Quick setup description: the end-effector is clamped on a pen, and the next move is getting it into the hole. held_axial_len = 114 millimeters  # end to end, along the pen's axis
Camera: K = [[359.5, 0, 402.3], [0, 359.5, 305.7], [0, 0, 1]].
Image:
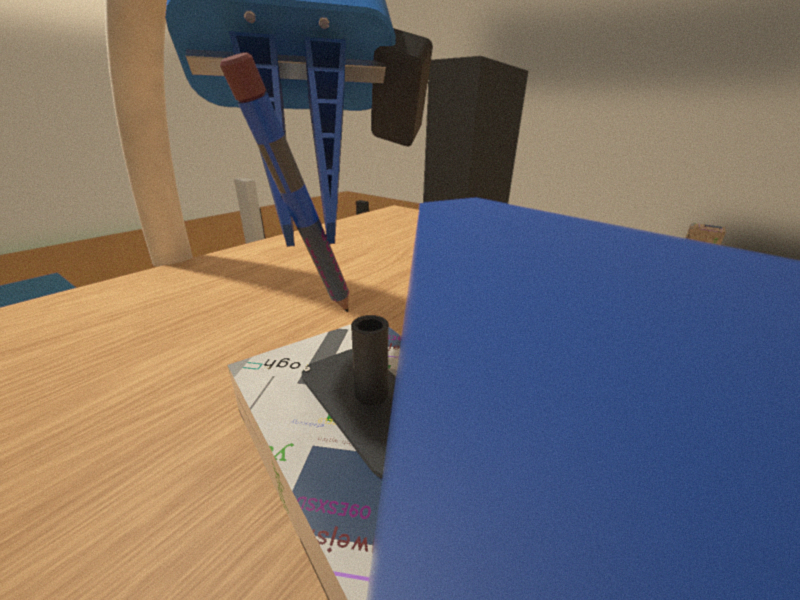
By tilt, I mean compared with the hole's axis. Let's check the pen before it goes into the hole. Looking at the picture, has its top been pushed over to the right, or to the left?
Left
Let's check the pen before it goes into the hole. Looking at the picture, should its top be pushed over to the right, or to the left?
Right
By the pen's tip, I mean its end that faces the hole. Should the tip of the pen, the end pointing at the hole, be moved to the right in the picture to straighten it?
No
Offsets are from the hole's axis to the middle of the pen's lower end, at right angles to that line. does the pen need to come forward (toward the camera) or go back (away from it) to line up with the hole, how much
back, 2.0 mm
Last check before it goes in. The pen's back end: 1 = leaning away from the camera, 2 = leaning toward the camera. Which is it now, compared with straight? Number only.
2
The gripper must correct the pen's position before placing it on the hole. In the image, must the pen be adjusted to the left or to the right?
To the right
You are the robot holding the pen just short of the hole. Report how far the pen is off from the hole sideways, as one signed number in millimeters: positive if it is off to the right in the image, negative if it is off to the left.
-11.7 mm
